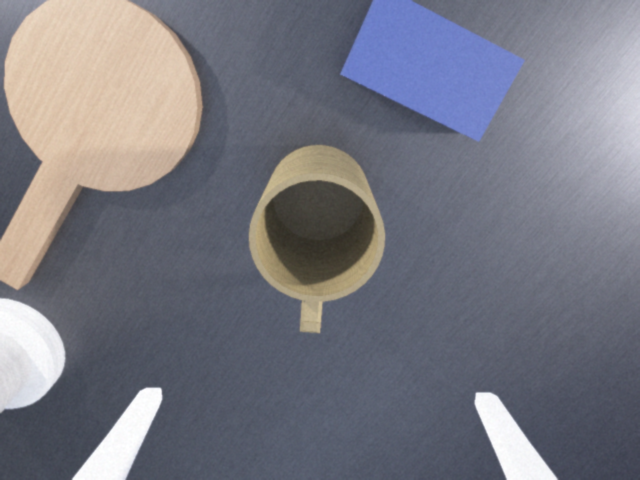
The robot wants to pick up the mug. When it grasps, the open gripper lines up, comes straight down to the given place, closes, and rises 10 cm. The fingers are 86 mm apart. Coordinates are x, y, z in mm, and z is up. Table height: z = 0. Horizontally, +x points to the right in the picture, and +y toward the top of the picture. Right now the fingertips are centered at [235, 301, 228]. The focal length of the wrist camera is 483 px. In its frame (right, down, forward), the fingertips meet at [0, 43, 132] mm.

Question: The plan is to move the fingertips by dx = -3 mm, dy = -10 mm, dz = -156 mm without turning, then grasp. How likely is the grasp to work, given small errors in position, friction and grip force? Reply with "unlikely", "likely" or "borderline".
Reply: likely
